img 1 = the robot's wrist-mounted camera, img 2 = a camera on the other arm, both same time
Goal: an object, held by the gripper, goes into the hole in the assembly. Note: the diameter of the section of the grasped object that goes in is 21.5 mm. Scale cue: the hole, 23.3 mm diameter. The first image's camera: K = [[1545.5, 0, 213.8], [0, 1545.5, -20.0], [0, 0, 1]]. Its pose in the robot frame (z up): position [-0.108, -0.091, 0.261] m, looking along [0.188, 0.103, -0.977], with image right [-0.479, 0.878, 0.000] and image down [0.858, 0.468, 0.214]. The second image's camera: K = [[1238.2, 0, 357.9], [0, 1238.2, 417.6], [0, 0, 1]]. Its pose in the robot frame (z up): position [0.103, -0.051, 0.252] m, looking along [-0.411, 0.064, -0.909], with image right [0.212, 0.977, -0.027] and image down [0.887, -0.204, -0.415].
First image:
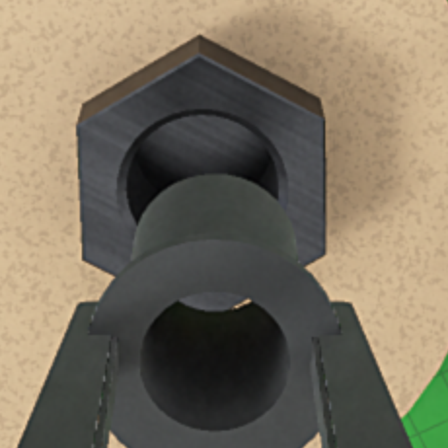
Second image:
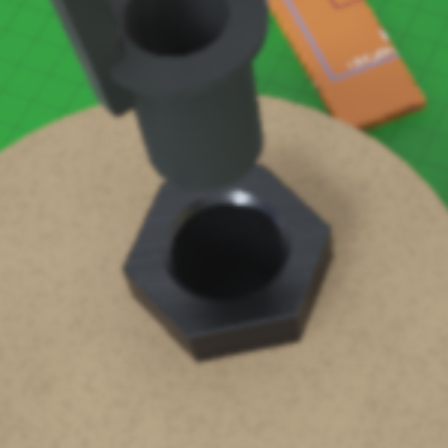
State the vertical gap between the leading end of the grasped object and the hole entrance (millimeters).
30.0
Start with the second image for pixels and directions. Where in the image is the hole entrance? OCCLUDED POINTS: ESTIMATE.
(226, 246)
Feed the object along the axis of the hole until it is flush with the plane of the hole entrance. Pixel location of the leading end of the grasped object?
(225, 232)
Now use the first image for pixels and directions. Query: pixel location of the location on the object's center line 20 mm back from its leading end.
(214, 316)
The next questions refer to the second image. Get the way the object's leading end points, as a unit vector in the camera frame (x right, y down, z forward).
[0.03, 0.41, 0.91]
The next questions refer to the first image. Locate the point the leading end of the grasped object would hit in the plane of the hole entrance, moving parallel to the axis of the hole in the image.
(214, 174)
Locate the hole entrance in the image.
(202, 191)
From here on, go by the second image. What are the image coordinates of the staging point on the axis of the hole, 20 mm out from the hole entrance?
(213, 188)
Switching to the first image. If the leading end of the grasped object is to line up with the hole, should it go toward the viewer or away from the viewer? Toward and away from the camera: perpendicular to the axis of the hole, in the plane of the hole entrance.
Away
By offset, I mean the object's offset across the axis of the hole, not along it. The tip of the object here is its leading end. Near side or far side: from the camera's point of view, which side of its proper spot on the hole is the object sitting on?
Near side
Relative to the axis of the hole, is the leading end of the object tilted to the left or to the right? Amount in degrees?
0°
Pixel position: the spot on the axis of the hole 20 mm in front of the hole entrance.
(201, 241)
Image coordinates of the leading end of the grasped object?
(214, 251)
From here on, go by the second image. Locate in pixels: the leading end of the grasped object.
(205, 141)
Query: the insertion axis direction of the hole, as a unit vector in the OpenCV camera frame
[0.03, 0.41, 0.91]
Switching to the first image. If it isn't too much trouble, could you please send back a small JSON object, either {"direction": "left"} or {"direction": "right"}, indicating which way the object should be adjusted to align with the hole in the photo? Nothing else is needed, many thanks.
{"direction": "left"}
